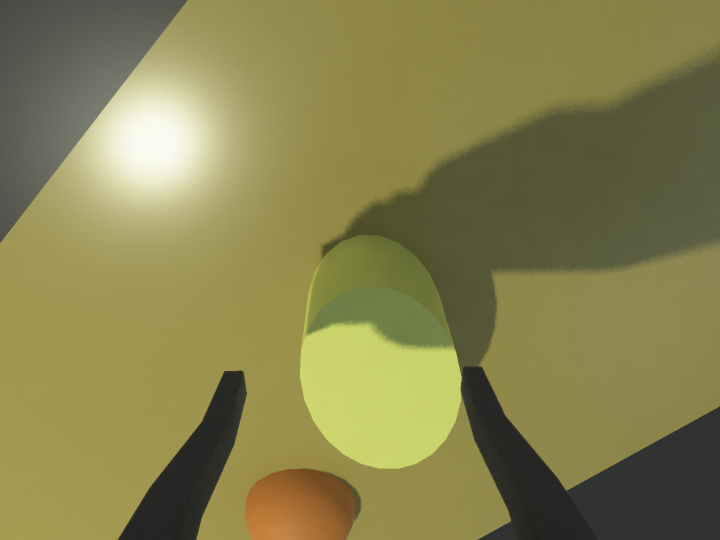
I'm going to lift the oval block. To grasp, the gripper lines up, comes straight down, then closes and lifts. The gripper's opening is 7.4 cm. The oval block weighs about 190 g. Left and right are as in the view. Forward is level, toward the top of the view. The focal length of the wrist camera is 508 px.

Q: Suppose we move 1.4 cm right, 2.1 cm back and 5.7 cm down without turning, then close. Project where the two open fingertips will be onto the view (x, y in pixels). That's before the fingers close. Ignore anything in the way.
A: (301, 332) and (462, 329)

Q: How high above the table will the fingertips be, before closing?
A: 0.8 cm

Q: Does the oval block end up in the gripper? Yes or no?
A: Yes
